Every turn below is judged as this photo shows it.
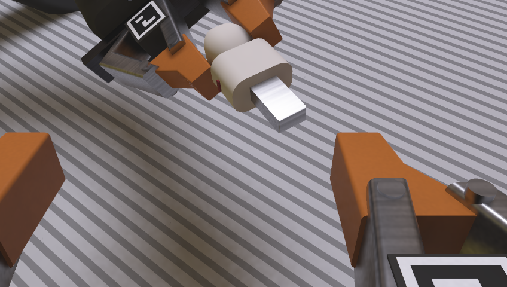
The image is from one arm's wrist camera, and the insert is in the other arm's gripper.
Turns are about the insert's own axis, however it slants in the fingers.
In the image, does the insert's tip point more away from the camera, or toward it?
toward

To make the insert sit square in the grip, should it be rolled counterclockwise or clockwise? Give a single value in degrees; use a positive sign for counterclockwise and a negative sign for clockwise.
23
